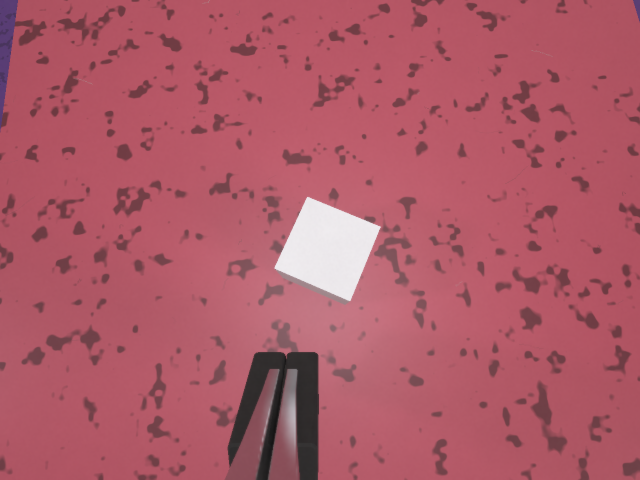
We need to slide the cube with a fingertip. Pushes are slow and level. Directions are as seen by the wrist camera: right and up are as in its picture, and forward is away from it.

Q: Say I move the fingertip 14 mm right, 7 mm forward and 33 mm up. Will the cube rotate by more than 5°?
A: Yes.
